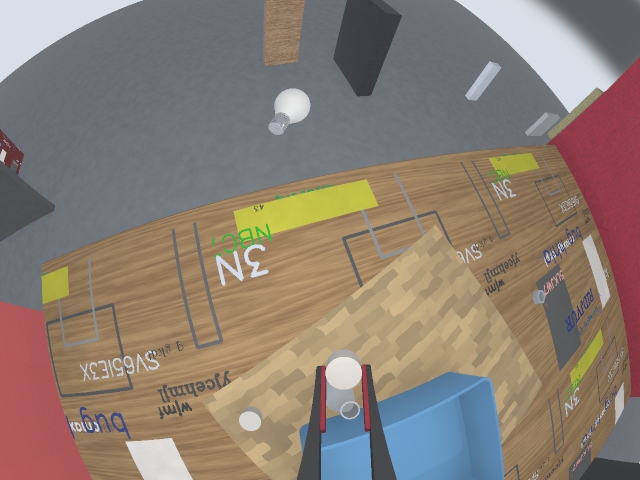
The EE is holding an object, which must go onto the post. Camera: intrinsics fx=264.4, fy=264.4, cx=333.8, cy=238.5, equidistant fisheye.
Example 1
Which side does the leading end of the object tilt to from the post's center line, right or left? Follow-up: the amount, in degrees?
11° right
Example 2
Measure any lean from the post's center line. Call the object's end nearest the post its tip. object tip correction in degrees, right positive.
-11
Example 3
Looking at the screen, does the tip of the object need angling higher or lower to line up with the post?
Lower
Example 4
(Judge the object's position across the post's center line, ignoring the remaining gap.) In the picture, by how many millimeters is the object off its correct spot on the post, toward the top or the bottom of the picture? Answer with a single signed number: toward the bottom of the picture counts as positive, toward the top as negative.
-27 mm
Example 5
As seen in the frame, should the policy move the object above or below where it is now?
Below
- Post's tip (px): (350, 410)
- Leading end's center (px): (343, 364)
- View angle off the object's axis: 19°
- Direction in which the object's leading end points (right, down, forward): [0.02, 0.15, 0.99]
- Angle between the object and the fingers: 45°
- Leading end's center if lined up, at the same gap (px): (352, 412)
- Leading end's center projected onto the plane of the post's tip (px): (341, 363)
